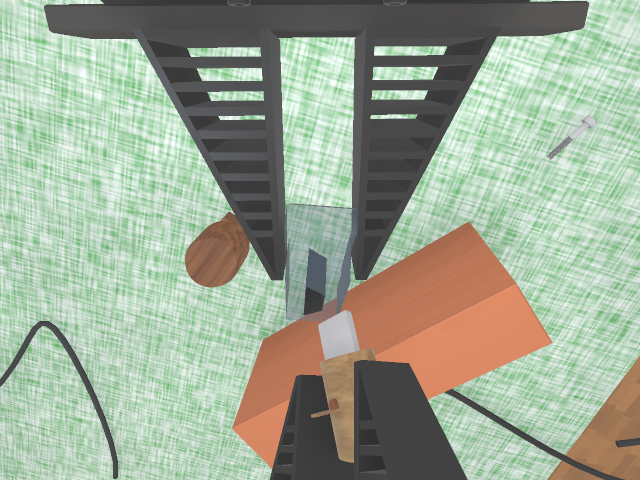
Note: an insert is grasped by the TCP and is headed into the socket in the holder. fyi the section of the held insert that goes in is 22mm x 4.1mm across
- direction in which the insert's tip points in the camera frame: [-0.21, -0.92, 0.33]

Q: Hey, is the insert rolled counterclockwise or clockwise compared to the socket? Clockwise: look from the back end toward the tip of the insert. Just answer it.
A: clockwise
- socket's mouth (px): (314, 303)
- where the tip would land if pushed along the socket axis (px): (336, 310)
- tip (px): (336, 316)

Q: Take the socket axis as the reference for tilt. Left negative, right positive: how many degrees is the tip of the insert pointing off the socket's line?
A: -15°

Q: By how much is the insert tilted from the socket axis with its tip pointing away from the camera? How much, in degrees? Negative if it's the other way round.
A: -9

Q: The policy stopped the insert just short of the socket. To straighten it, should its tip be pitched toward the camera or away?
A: Its tip should be pitched away from the camera.
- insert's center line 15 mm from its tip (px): (346, 364)

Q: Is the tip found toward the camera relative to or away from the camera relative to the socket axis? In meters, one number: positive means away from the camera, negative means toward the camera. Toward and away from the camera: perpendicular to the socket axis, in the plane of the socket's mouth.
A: 0.0058
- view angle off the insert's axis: 82 deg
